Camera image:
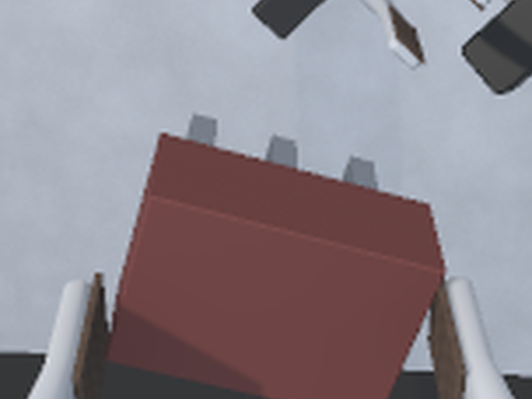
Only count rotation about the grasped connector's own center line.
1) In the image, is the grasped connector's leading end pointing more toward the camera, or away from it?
away

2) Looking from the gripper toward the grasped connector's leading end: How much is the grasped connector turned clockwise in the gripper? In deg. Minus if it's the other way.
+17

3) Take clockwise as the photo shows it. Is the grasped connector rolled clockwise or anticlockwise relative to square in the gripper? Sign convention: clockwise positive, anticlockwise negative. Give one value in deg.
+17

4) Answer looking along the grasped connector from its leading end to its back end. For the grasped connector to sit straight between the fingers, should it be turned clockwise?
yes
